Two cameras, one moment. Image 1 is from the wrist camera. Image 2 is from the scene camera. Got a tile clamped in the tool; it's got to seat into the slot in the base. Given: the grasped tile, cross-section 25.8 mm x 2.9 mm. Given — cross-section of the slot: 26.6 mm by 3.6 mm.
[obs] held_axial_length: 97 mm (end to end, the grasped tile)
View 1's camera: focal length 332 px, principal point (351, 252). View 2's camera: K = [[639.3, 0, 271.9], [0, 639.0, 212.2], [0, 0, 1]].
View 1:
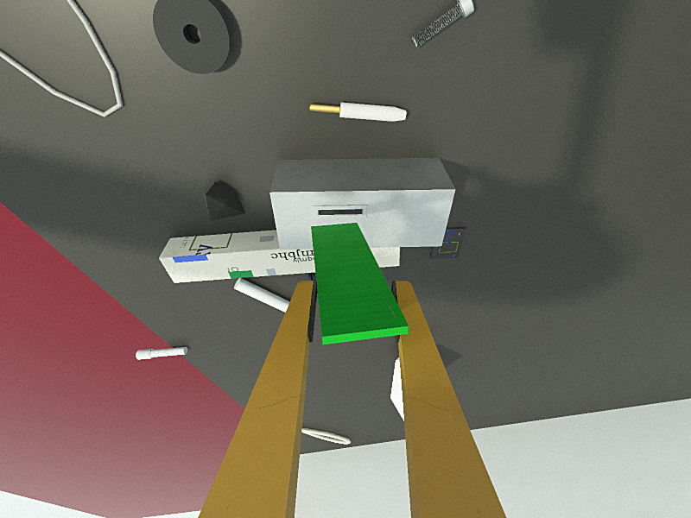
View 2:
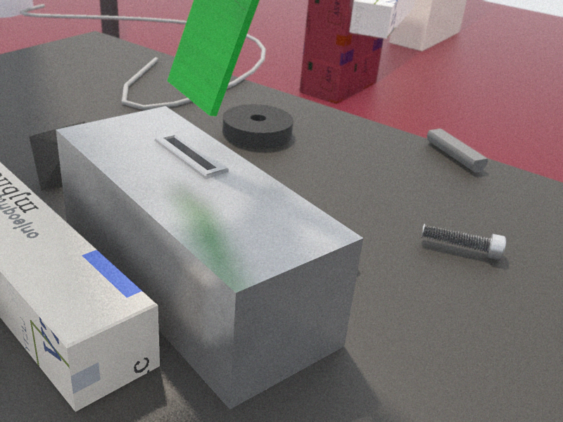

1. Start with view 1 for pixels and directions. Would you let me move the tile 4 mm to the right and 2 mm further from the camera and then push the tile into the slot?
No. Swing the tile's tail end 5.8 degrees to the left and 17.8 degrees further from the camera, pivoting on its tip. Then make that move, and guide it straight in.
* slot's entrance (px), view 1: (340, 212)
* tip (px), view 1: (334, 226)
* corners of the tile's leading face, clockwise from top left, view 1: (310, 226), (357, 222), (357, 227), (311, 231)
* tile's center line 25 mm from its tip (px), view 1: (339, 243)
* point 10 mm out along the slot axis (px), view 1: (340, 222)
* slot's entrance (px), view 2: (190, 151)
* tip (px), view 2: (190, 98)
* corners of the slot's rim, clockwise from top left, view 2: (165, 138), (174, 135), (217, 166), (207, 169)
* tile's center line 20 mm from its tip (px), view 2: (211, 40)
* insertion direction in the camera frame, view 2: [-0.07, 0.85, 0.52]
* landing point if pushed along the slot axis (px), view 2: (190, 145)
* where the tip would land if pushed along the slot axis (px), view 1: (334, 209)
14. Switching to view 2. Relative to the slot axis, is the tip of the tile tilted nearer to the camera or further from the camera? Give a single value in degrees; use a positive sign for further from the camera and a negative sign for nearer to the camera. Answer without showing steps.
-4.4
